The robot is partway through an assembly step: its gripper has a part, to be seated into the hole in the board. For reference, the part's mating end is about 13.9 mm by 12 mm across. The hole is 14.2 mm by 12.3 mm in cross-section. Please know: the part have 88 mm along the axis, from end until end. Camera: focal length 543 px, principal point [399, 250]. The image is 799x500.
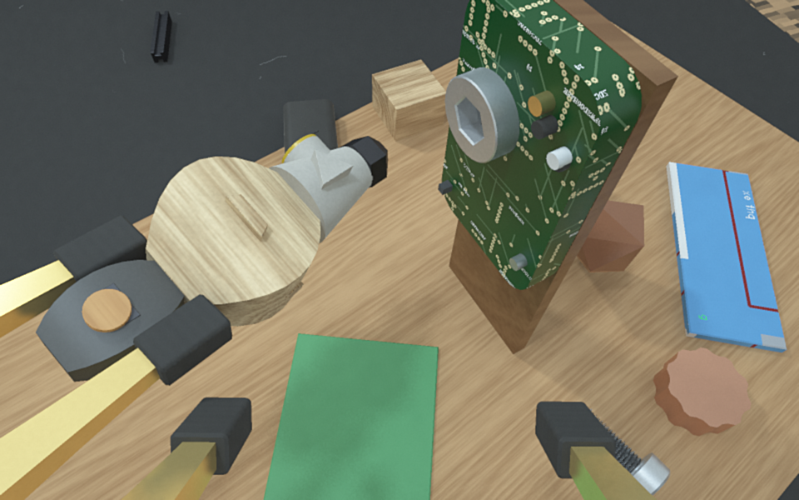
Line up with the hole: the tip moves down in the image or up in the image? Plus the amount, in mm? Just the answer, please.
down, 1.5 mm
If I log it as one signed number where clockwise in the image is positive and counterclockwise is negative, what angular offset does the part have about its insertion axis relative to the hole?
17°
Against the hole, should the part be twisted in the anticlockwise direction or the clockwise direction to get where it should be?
anticlockwise
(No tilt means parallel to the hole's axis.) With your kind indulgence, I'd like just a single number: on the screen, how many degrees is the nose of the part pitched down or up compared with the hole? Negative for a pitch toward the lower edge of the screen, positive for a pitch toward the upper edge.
+8°
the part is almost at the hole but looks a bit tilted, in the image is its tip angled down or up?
its tip is angled up.
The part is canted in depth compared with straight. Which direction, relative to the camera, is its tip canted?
Away from the camera
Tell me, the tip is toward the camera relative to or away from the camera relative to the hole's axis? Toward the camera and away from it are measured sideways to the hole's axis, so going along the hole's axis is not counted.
toward
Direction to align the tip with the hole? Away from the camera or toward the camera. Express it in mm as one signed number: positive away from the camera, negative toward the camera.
1.9
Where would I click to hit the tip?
[380, 151]
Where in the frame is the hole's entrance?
[468, 121]
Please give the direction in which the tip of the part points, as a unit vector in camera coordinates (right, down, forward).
[0.65, -0.52, 0.55]
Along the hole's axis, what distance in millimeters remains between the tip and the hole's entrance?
29.6 mm
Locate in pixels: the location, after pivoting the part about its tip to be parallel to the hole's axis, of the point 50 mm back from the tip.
[201, 224]
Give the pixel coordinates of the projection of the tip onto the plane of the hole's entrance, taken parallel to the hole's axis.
[470, 114]
